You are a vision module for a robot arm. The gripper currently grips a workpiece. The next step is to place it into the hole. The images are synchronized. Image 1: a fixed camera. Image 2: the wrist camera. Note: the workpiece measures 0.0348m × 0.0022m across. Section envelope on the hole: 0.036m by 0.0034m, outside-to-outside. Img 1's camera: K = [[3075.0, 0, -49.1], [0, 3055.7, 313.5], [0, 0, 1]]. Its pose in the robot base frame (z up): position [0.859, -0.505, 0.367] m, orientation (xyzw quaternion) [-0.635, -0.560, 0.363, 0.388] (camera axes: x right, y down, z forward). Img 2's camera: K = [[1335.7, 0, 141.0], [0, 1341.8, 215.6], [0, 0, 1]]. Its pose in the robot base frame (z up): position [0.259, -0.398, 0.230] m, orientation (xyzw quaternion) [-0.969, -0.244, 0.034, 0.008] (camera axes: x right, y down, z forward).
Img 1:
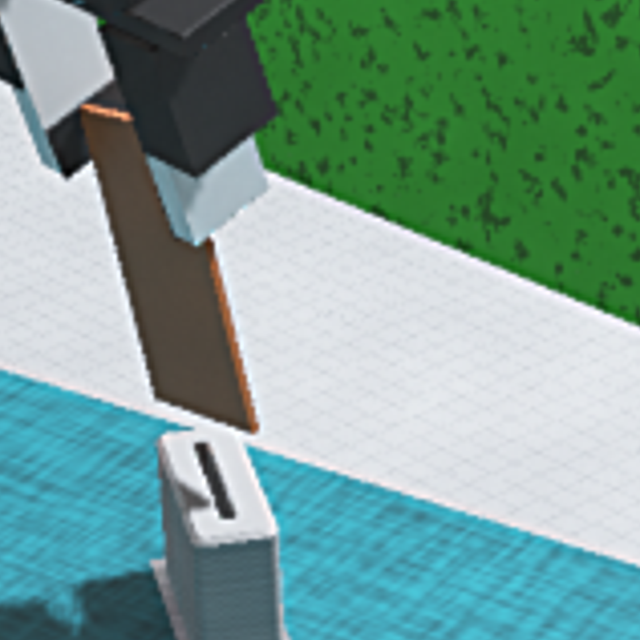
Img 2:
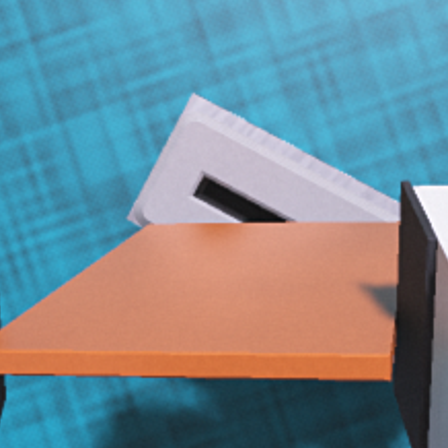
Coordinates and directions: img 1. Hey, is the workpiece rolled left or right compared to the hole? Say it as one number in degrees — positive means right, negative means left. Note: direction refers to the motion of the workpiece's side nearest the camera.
29

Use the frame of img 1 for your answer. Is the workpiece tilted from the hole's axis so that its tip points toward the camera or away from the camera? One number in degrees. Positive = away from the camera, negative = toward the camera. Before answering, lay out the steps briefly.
If it were straight, the workpiece would be seen about 62° from end-on
It's seen about 64° from end-on
Its tail end leans 64 - 62 = 2° away from the camera, so its tip points toward the camera
=> -2

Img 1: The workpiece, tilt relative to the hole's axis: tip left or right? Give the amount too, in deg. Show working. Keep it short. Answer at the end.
Tip at [206, 415]
50 mm back along its center line: [155, 214]
If it were straight, that would be at [192, 211]
The difference has a component of 36.9 px left
At about 4.67 px/mm, that's 36.9 / 4.67 = 7.9 mm
Its tail end leans asin(7.9 / 50) = 9° that way, so its tip points right
=> Right, 9°

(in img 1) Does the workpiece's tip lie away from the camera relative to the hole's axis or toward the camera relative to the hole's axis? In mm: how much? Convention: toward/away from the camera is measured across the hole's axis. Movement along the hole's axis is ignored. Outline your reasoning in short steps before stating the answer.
Tip at [206, 415], hole at [213, 478]
Gap along the axis ≈ 13.3 mm
Pushed straight in, it lands at [209, 467]
Its miss has a component of 11.4 px away from the camera
Scale that way ≈ 2.19 px/mm
Offset = 11.4 / 2.19 = 5.2 mm
=> Away, 5.2 mm
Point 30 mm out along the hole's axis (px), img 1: [205, 359]
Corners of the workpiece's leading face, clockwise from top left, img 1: [154, 400], [161, 396], [260, 431], [252, 435]
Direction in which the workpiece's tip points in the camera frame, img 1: [0.25, 0.88, 0.39]
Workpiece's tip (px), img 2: [276, 230]
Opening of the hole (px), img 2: [307, 244]
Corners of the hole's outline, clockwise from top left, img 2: [203, 175], [424, 293], [413, 314], [192, 196]
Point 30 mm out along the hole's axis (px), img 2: [314, 257]
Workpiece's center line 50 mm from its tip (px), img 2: [218, 307]
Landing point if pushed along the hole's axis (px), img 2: [275, 226]

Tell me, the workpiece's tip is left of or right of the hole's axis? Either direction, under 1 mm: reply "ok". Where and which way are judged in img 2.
Left

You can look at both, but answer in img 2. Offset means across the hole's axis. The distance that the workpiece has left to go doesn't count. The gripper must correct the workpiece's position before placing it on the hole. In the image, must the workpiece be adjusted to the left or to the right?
To the right

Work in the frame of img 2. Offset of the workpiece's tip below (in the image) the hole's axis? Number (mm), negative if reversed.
-2.6
